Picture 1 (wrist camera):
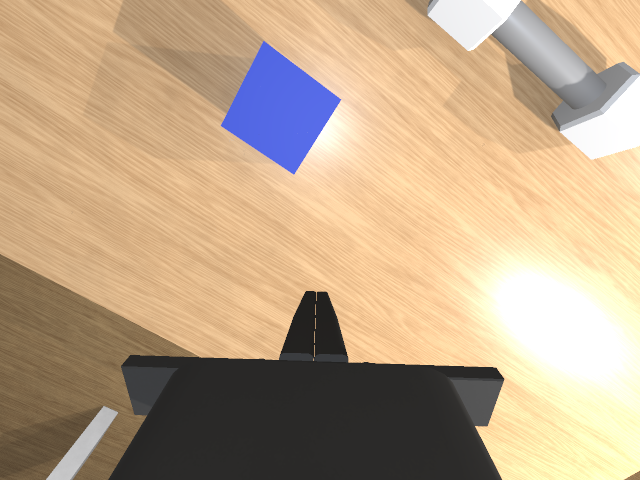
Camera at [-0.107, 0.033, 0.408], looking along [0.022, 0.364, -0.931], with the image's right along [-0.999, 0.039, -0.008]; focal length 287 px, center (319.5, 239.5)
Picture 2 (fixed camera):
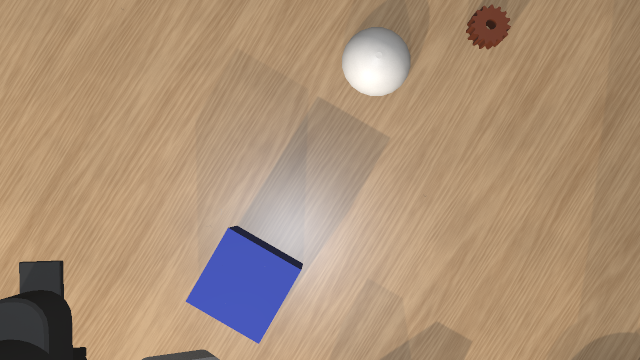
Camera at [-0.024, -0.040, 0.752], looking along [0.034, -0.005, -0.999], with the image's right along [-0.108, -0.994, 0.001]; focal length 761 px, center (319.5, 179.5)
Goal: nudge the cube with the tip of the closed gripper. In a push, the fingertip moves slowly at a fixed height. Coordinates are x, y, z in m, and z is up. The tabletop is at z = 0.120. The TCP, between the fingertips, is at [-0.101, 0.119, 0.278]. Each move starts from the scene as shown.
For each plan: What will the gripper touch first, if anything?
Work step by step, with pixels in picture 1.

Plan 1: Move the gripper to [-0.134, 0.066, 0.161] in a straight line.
Path of the gripper's tip: [316, 300] to [355, 167]
Height above the table: 0.158 m to 0.041 m
Nothing is in the way.
Answer: Nothing

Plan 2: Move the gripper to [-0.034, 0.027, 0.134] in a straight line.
Path of the gripper's tip: [316, 300] to [239, 123]
Height above the table: 0.158 m to 0.014 m
After 0.126 m, a finger hits the cube at [262, 153].
Answer: The cube

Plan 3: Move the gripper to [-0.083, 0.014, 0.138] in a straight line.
Path of the gripper's tip: [316, 300] to [292, 104]
Height above the table: 0.158 m to 0.018 m
After 0.120 m, a finger hits the cube at [298, 155].
Answer: The cube
